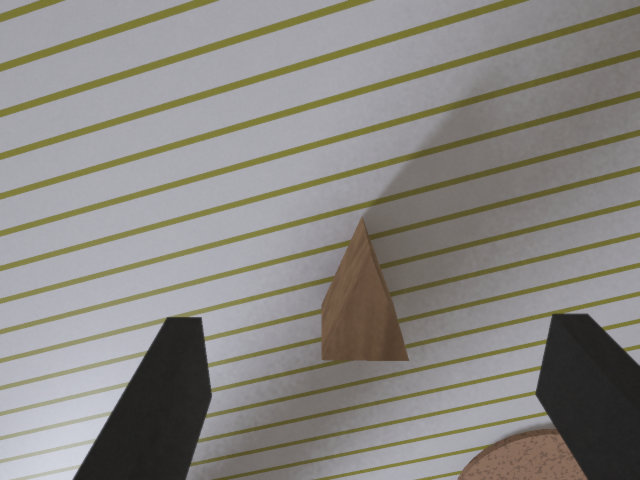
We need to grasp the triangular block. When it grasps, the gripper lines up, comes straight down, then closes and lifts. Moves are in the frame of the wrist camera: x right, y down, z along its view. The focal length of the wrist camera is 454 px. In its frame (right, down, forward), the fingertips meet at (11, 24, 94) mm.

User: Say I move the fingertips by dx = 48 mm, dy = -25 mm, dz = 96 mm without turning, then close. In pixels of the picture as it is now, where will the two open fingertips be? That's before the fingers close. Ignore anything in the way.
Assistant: (378, 237) and (544, 235)

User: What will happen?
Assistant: A finger hits the triangular block on the way in.
